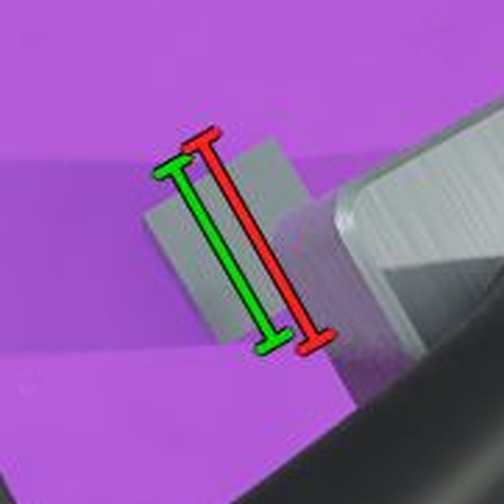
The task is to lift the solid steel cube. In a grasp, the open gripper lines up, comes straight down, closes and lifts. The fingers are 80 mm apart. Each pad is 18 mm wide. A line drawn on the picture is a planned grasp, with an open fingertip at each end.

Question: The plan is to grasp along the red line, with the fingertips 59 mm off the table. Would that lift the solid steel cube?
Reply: No
